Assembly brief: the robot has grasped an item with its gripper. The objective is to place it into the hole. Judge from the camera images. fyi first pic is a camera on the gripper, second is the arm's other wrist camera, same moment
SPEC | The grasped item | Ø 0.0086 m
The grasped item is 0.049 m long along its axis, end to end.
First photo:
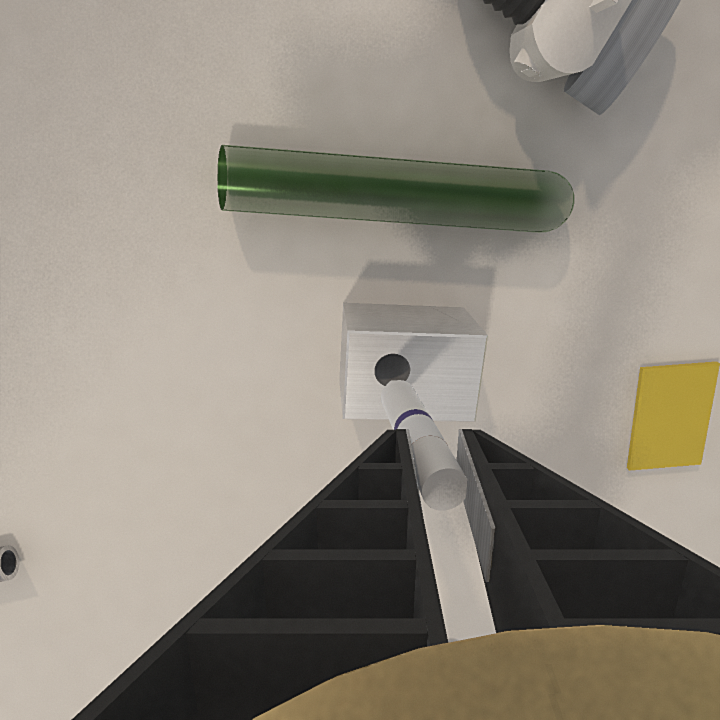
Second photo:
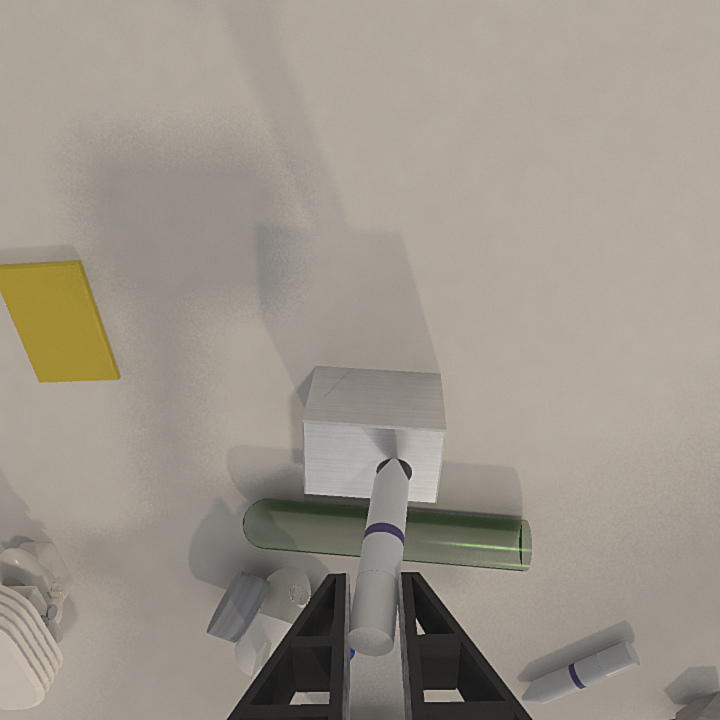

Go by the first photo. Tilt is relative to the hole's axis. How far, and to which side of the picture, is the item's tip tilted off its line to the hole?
4° to the left

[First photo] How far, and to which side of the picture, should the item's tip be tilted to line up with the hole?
4° to the right

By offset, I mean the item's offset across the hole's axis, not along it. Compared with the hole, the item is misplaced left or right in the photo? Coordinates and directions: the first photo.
Left

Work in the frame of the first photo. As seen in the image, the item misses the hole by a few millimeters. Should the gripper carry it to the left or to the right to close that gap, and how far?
To the right, 1 mm

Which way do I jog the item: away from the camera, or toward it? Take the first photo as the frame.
toward

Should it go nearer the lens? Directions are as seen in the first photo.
Yes
